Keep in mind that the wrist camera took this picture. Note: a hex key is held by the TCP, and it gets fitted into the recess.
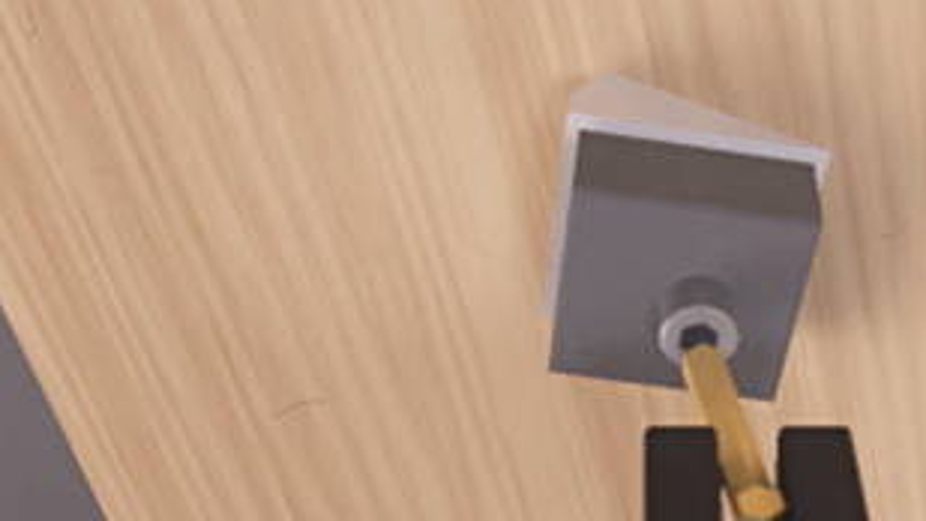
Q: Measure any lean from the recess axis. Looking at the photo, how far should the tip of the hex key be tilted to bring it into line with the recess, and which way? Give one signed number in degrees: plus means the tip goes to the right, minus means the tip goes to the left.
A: 11.7°

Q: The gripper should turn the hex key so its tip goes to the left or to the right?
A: So the tip goes to the right.

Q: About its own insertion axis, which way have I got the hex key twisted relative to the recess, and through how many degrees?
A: Counterclockwise, through 8.9 degrees.

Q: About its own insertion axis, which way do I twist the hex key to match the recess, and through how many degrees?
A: Clockwise, through 8.9 degrees.
